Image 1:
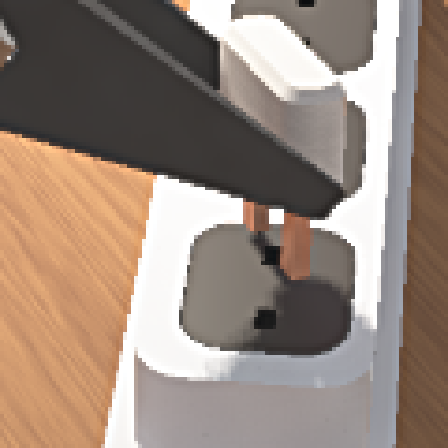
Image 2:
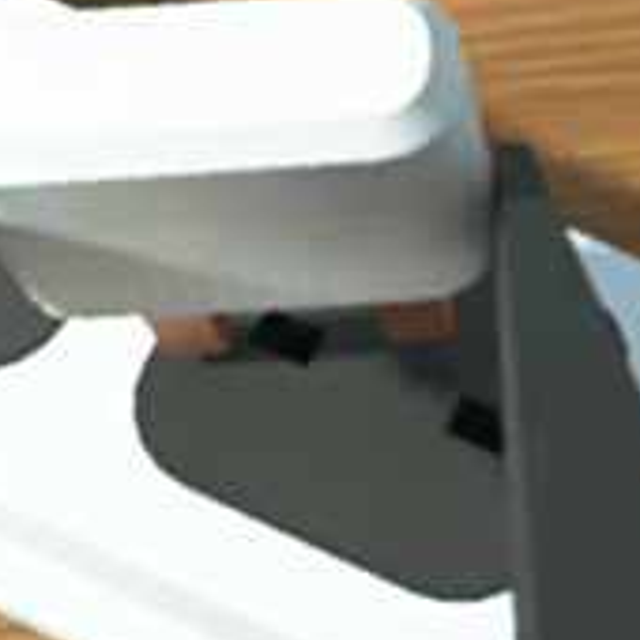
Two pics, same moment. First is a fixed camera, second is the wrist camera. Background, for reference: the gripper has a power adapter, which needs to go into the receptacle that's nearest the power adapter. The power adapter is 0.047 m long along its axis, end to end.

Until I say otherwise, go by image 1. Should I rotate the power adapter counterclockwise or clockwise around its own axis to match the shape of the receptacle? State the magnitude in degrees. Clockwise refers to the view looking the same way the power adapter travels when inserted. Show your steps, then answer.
Across its tip, its midline runs from [266, 251] to [283, 248]
Matched to the receptacle, that would run from [265, 249] to [284, 250]
So it's rolled about 27° counterclockwise
So: 27° clockwise
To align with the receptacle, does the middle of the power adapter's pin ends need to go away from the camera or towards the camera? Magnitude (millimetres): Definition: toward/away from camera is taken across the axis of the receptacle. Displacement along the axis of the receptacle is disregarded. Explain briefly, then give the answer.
Image 1: tip at [274, 250], receptacle at [269, 286]
Image 2: tip at [310, 330], receptacle at [385, 381]
Let g be the gap along the axis, d the offset away from image 1's camera, and s the offset to the right in image 1
s ≈ 0.8 mm
In image 1 it looks 7.9 mm out along the axis: 0.79 g + 0.61 d = 7.9
In image 2 it looks -6.7 mm across the axis (right is positive): -0.86 d + 0.5 s = -6.7
Solving: g = 3.6 mm, d = 8.3 mm
So: 8.3 mm towards
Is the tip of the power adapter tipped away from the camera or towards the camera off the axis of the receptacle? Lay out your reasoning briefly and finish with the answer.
If it were straight, the power adapter would be seen about 53° from end-on
It's seen about 62° from end-on
Its top leans 62 - 53 = 9° away from the camera, so its tip points towards the camera
So: Towards
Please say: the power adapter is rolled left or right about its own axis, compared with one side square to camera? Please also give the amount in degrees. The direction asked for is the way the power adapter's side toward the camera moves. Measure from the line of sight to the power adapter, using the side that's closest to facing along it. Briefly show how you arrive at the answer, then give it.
Across its tip, its midline runs from [266, 251] to [283, 248]
Square to the camera, that would run from [265, 249] to [284, 250]
So it's rolled about 24° right
So: 24° right
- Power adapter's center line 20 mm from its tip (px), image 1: [278, 167]
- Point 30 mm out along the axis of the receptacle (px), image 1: [274, 172]
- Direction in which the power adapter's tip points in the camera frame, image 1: [-0.04, 0.90, 0.43]
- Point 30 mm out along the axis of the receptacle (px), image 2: [371, 259]
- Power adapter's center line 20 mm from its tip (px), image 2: [263, 236]
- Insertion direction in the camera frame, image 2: [-0.09, 0.42, 0.90]
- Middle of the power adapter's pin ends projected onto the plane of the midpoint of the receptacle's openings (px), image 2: [313, 344]
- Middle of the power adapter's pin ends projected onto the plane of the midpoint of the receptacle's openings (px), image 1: [274, 263]
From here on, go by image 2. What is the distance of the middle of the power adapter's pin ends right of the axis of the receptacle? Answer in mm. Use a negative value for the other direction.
-6.4
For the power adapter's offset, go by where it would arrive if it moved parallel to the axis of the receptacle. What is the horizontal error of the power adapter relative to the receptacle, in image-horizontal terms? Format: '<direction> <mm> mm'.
left 6.4 mm
